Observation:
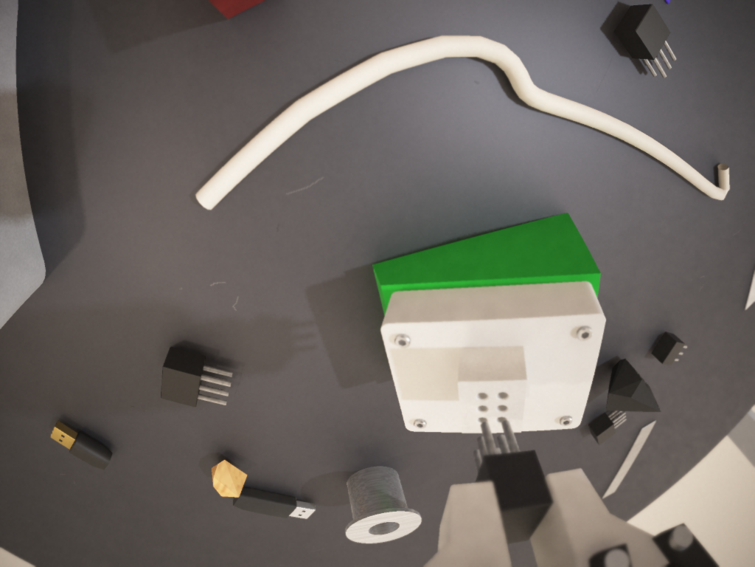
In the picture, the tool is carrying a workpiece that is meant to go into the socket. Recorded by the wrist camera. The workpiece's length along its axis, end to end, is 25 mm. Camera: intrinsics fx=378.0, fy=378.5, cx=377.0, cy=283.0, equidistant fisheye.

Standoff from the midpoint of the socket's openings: 9.6 mm
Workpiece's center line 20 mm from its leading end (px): (510, 508)
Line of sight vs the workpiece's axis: 52 degrees
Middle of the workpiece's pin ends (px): (490, 438)
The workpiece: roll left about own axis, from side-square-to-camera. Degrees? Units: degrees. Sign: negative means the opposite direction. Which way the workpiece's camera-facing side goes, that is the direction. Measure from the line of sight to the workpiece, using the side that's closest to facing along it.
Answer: -21
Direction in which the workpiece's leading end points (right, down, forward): [0.00, -0.45, 0.90]
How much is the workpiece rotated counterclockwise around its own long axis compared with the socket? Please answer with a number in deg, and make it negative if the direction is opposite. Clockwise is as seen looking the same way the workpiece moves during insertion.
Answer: -11
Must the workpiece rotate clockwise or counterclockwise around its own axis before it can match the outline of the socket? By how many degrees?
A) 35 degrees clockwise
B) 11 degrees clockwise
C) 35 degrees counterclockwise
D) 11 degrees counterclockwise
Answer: D
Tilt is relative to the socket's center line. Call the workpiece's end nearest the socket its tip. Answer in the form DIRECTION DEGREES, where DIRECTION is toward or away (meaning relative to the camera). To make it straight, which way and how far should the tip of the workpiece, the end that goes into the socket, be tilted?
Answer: toward 5
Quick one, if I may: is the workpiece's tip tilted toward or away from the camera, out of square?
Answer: Away
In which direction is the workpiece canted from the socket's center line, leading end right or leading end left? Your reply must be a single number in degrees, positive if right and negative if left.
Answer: -13
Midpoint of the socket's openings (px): (492, 409)
